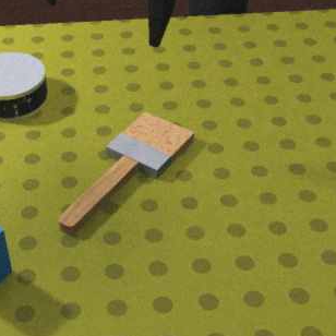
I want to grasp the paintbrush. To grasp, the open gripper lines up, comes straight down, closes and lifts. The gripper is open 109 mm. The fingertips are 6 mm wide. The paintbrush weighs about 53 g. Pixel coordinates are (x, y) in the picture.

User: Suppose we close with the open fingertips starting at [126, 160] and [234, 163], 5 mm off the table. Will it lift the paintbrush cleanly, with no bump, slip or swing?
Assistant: No.
